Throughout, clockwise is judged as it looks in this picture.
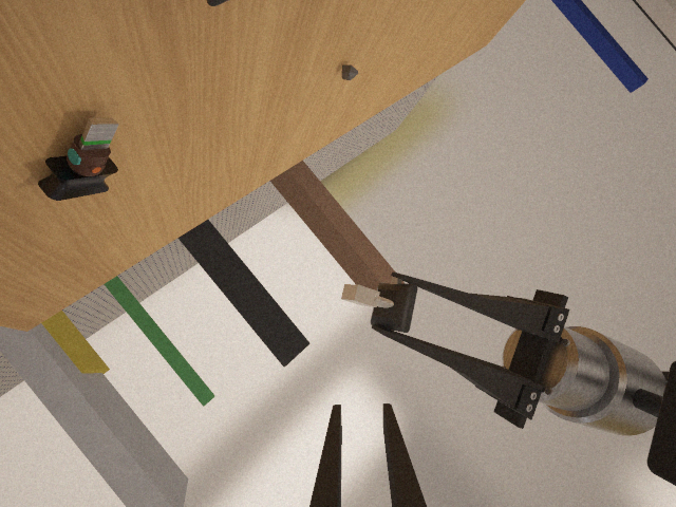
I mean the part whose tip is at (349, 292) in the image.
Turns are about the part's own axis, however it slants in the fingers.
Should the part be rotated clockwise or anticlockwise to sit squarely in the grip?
clockwise
